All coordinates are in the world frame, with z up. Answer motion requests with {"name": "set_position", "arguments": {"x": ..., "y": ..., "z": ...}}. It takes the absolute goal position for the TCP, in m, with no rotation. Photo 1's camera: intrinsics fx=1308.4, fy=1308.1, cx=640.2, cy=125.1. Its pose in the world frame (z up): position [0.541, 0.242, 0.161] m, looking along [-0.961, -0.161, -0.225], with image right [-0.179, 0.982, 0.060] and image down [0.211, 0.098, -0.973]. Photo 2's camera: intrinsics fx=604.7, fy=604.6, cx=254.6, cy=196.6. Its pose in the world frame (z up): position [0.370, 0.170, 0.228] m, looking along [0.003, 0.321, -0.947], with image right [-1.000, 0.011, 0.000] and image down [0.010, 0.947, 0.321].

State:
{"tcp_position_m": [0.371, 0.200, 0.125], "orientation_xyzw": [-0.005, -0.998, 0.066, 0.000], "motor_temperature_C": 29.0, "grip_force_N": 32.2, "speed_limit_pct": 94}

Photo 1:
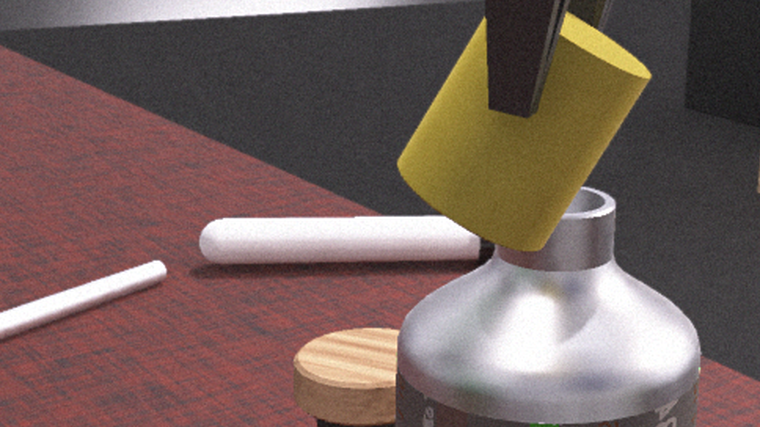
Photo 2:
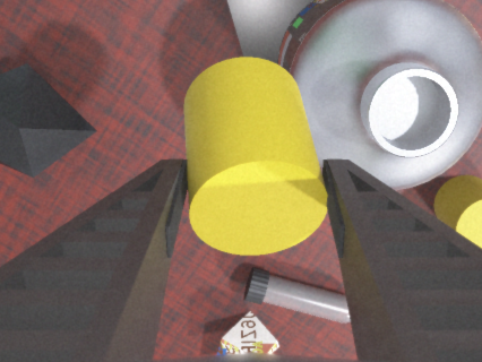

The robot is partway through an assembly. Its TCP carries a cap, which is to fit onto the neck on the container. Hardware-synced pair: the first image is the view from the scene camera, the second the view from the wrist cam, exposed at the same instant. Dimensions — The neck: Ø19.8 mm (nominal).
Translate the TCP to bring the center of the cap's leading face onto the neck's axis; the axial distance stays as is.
{"name": "set_position", "arguments": {"x": 0.335, "y": 0.204, "z": 0.125}}

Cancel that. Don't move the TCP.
{"name": "set_position", "arguments": {"x": 0.371, "y": 0.200, "z": 0.125}}
